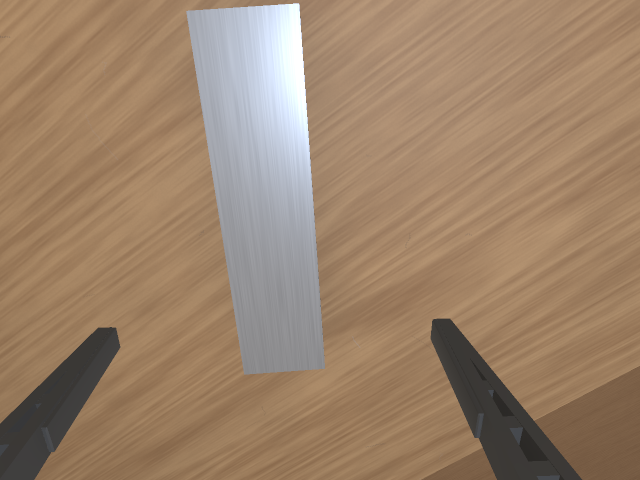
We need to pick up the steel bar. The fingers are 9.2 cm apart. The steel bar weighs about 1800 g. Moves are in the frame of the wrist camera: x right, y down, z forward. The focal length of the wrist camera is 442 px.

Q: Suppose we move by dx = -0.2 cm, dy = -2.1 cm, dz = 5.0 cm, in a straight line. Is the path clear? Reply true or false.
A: true
